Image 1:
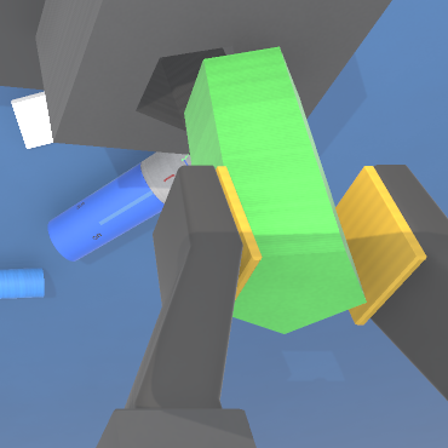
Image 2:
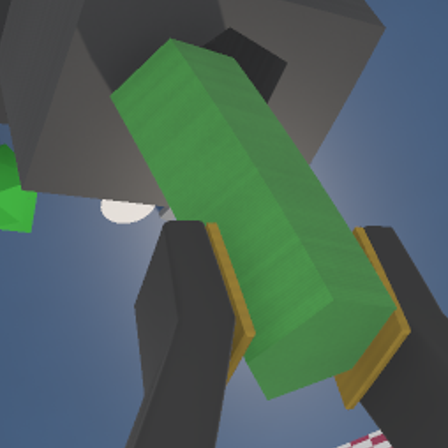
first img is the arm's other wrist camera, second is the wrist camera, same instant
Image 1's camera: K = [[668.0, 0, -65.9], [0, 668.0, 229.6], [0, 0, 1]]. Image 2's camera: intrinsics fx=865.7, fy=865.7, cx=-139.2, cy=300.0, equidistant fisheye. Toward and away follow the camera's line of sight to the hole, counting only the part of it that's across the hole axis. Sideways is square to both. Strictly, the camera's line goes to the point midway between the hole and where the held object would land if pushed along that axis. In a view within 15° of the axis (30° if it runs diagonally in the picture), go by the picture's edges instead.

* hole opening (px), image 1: [191, 89]
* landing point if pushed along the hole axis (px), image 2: [171, 86]

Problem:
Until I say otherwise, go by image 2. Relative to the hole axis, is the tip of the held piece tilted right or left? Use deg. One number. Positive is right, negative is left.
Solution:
-6

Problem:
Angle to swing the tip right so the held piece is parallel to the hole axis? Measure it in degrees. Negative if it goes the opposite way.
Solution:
6
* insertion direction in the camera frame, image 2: [0.00, -0.77, 0.64]
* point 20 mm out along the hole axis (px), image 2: [258, 155]
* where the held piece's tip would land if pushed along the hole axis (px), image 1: [237, 86]
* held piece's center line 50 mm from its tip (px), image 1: [279, 255]
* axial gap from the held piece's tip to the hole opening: 2 mm

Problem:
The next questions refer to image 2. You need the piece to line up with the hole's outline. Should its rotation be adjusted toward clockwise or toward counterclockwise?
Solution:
It should be adjusted toward clockwise.

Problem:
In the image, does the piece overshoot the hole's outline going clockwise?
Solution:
No.
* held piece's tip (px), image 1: [240, 91]
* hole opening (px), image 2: [224, 85]

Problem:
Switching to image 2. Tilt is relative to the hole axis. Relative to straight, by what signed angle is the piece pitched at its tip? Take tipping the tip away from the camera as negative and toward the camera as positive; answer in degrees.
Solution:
+6°
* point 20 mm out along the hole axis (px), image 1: [213, 147]
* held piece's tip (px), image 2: [174, 92]

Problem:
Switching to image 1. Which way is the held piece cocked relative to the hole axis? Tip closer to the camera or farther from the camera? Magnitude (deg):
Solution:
farther, 6 deg

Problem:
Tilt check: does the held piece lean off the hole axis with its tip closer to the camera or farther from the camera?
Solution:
farther
